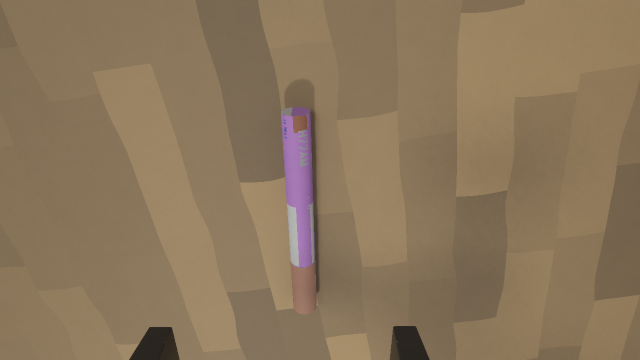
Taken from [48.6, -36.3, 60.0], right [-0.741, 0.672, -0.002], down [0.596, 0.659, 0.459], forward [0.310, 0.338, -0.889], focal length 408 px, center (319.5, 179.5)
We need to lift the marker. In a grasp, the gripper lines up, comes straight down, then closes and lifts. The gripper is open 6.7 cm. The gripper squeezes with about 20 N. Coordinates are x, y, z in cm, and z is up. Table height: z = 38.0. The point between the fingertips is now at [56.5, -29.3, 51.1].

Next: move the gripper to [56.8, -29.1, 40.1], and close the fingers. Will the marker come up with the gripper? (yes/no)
no

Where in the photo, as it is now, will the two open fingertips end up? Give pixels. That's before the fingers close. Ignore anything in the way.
[238, 189] and [358, 189]

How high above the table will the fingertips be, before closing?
2.1 cm
